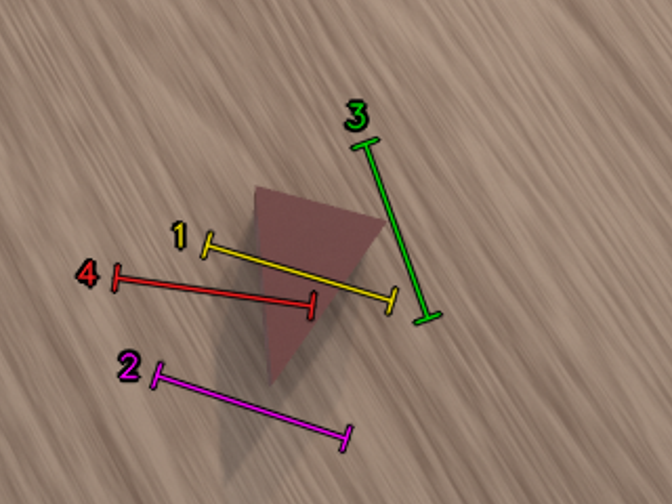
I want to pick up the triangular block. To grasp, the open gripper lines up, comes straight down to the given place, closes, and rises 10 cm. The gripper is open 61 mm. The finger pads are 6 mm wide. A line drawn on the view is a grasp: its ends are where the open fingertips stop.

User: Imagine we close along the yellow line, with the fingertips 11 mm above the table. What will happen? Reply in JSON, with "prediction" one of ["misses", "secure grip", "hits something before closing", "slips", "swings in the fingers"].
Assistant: {"prediction": "secure grip"}
